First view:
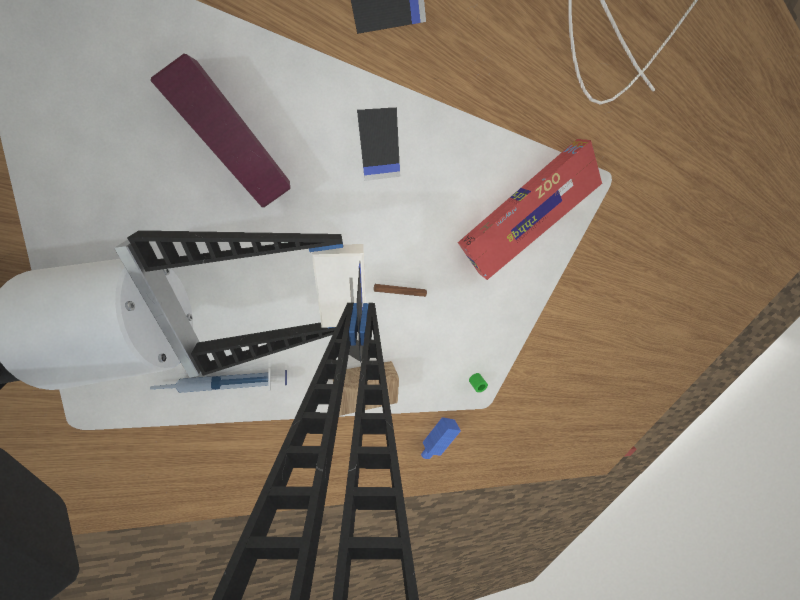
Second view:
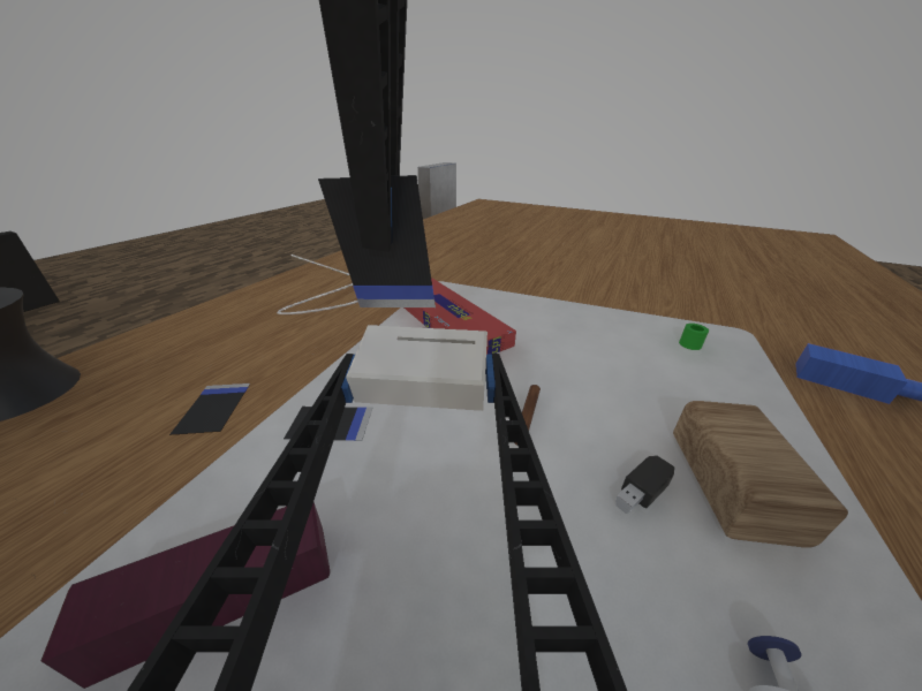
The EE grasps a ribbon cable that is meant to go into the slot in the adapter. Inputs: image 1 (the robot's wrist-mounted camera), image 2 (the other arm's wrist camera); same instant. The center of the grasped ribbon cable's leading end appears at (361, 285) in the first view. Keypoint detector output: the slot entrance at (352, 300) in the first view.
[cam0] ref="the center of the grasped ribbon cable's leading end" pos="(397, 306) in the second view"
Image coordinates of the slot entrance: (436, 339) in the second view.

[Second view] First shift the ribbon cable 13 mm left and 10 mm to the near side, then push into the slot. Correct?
No. That move goes the wrong way. Tilt the ribbon cable's tail end 3° right, pivoting on its tip. Shift the ribbon cable 13 mm right and 10 mm to the near side. Then push it straight in.
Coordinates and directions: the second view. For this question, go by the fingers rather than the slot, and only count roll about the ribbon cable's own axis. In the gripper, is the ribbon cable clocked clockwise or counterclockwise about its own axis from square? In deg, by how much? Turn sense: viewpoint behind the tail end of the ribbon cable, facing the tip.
Counterclockwise, 1°
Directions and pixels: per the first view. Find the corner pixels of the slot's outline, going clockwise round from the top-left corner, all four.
(349, 277), (352, 277), (355, 321), (352, 321)
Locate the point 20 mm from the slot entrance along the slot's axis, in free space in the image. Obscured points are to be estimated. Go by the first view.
(351, 318)
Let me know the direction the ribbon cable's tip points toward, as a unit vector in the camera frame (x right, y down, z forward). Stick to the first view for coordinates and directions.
[-0.09, -0.46, 0.88]
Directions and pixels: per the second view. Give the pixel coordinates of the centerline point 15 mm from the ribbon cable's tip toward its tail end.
(389, 273)
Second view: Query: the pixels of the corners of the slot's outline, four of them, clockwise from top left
(398, 336), (475, 340), (475, 343), (397, 339)
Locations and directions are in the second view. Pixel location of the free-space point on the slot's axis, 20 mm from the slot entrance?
(433, 298)
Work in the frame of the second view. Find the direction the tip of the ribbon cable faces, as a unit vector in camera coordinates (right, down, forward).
[0.06, 0.71, 0.70]
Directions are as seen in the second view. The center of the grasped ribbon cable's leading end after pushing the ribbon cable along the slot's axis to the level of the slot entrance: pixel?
(400, 328)
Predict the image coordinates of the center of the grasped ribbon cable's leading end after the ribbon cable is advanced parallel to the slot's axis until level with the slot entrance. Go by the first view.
(361, 277)
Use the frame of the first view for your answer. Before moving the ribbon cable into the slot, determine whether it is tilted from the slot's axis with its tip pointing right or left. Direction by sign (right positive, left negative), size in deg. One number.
1
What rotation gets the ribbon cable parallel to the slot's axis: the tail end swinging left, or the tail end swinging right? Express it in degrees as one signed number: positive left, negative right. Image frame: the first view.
-1
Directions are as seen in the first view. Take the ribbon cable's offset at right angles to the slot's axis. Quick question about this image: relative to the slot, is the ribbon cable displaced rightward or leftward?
It's displaced rightward.
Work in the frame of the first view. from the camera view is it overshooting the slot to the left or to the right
to the right
